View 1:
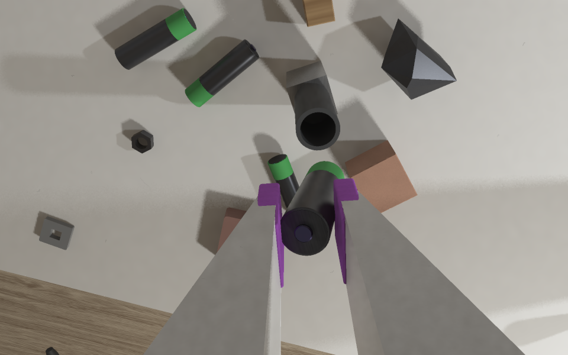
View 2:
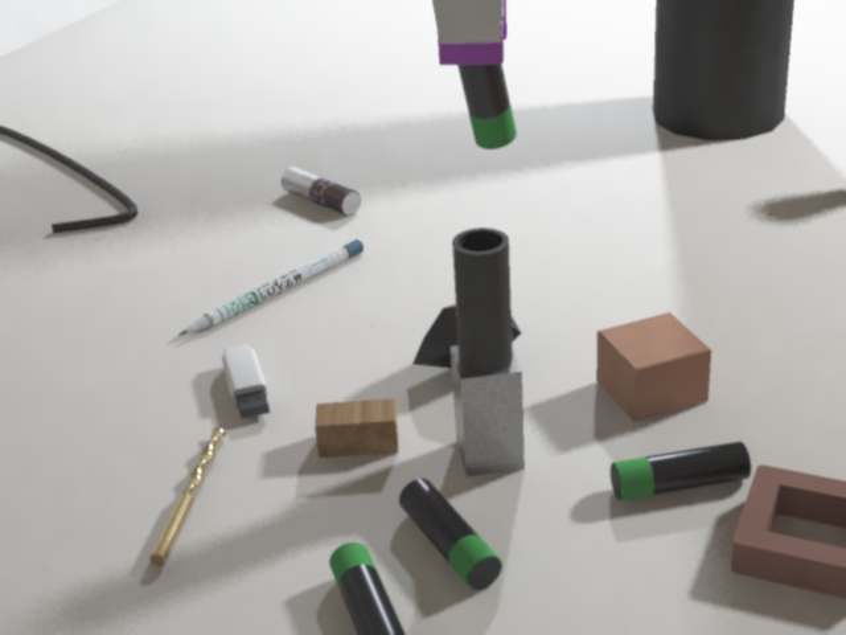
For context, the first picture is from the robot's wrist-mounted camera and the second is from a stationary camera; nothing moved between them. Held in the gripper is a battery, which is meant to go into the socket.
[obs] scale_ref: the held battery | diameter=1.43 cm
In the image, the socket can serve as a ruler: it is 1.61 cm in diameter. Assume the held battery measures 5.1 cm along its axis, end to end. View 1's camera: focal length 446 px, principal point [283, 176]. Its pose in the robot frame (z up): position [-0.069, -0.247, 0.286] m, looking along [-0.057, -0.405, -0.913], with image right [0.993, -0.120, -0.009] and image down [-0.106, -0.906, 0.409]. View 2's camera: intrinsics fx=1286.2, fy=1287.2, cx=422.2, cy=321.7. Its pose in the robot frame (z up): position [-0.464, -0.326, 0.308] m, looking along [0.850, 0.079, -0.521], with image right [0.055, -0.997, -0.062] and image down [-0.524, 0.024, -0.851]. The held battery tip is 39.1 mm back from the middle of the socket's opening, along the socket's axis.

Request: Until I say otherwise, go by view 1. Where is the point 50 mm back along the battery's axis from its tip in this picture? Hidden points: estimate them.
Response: [303, 232]

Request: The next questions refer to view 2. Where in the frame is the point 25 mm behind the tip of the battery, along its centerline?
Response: [482, 74]

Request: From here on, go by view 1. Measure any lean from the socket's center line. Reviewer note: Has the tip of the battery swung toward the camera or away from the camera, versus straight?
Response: The tip has swung 10° away from the camera.

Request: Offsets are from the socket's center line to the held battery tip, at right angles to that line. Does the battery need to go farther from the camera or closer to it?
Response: Closer to the camera, by 6.7 mm.

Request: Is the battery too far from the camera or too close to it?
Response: Too far from the camera, by 6.7 mm.

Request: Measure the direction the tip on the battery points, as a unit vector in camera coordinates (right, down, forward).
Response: [0.21, -0.28, 0.94]

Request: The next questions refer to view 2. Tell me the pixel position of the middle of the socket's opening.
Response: [480, 240]

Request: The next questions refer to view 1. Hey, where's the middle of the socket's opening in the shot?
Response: [318, 129]

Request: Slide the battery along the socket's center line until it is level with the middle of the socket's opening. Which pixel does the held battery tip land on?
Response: [318, 143]

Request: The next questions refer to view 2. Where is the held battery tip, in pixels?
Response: [496, 137]

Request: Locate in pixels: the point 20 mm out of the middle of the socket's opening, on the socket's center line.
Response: [478, 189]

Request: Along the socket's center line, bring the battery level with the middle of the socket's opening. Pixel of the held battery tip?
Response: [499, 240]

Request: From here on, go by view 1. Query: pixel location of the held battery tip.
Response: [325, 179]

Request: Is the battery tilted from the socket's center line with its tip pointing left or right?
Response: right

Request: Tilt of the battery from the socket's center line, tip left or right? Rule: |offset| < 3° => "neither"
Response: right
